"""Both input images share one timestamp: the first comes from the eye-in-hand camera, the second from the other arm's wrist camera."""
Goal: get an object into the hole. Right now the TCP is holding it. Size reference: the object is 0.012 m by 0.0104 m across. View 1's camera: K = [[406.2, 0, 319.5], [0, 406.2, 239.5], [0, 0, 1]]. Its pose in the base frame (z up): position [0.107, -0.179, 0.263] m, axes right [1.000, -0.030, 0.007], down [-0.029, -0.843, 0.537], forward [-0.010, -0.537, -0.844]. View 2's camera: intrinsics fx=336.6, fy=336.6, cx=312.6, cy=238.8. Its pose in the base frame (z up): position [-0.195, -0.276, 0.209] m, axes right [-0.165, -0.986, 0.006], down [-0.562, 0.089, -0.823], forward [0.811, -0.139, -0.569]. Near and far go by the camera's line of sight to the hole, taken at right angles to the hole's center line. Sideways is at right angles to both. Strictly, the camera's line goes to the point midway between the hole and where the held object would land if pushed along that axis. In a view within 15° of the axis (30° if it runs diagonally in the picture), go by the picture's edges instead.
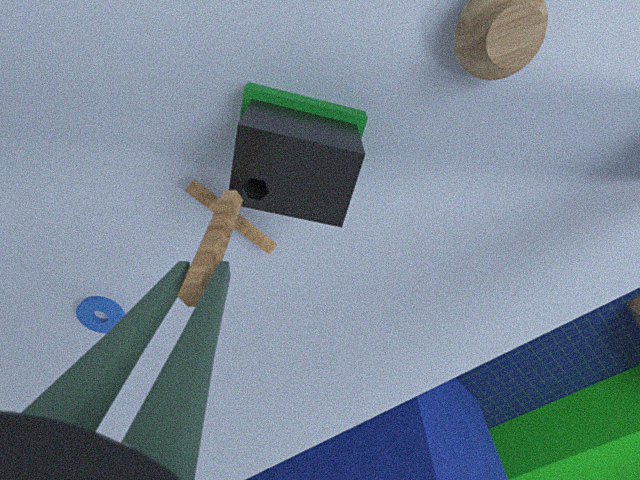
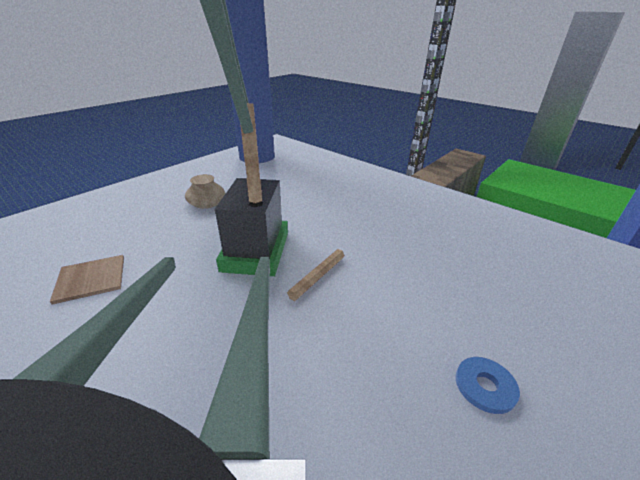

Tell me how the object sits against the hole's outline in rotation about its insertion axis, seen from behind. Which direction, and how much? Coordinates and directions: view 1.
Counterclockwise, 14 degrees

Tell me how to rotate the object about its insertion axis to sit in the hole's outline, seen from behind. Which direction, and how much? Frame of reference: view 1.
Clockwise, 14 degrees

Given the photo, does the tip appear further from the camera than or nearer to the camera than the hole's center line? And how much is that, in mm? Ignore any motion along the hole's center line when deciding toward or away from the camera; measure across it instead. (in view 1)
Further, 5.0 mm

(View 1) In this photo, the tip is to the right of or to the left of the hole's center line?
Left

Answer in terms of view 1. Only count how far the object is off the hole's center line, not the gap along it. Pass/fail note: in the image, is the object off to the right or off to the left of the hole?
Off to the left

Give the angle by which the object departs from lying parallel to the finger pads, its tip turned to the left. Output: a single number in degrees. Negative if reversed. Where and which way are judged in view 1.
0

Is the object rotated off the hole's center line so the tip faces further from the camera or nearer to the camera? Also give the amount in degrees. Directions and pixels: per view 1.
0°

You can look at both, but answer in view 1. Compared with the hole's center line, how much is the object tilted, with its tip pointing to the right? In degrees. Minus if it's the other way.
0
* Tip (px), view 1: [231, 199]
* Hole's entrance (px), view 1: [255, 189]
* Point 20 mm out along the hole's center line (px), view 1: [250, 207]
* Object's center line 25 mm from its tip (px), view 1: [221, 224]
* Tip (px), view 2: [255, 199]
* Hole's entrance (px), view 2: [255, 203]
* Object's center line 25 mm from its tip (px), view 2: [252, 171]
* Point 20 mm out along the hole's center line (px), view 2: [253, 182]
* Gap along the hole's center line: 9.9 mm
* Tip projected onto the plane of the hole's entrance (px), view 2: [256, 209]
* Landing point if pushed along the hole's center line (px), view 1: [234, 191]
